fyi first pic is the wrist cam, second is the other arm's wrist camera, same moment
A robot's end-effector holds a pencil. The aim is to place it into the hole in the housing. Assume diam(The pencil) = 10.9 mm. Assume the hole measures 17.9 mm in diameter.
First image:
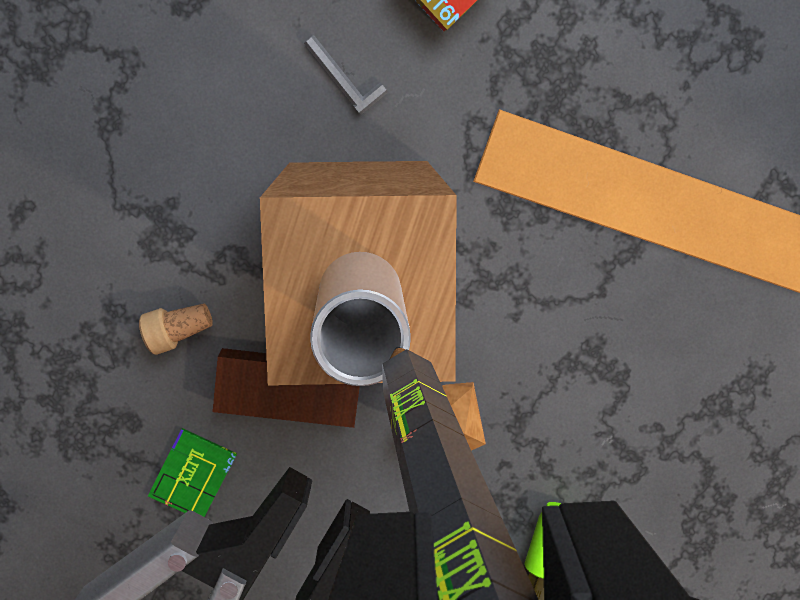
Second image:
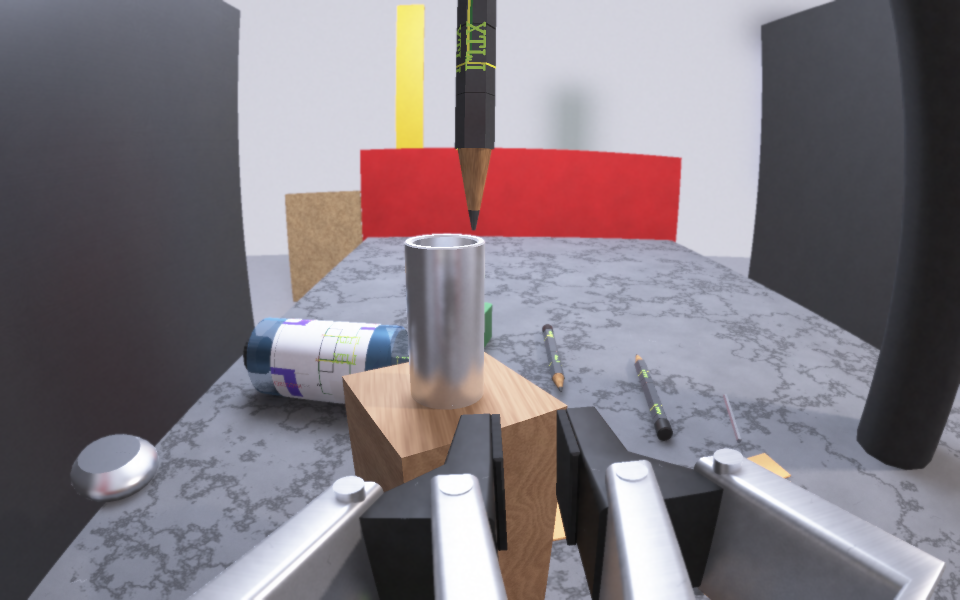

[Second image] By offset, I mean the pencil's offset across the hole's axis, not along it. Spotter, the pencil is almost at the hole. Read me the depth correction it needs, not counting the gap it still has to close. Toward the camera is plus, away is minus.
+2.3 mm
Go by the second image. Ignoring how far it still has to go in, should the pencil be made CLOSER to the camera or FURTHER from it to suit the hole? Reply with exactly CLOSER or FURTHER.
CLOSER
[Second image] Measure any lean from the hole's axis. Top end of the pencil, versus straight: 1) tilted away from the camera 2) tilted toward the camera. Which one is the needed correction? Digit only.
2
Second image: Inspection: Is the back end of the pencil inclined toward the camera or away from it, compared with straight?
The back end is inclined 3° away from the camera.
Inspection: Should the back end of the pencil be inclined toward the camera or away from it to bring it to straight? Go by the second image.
The back end should be inclined 3° toward the camera.
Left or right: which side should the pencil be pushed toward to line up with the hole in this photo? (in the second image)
left
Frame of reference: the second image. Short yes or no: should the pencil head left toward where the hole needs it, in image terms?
Yes
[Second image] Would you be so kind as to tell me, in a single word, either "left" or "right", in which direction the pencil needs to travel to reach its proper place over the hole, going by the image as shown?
left
